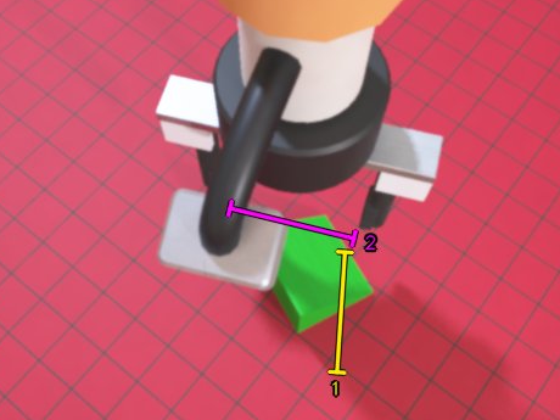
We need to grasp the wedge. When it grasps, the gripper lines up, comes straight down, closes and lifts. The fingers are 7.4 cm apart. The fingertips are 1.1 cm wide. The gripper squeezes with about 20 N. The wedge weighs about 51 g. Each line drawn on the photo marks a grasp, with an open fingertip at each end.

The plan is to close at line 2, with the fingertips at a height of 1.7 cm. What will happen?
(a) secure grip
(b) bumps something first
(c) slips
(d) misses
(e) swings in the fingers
c
